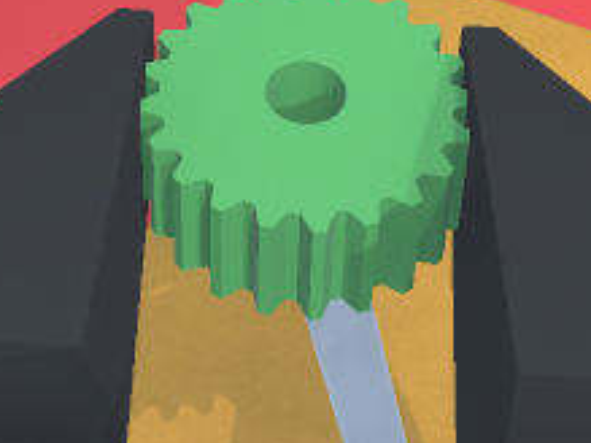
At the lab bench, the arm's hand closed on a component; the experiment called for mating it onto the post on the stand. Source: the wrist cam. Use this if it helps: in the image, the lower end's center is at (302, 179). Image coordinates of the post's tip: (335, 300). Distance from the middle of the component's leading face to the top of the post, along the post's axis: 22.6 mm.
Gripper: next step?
Swing the component's top 12° left and 5° to the near side, pivoting on its lower end. Then push it straight on.
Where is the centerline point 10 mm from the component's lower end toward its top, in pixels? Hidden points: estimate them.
(305, 105)
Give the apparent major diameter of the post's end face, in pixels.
68 px
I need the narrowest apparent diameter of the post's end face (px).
64 px
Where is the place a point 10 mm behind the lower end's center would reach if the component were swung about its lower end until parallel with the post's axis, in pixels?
(285, 117)
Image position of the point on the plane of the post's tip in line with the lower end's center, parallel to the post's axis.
(335, 300)
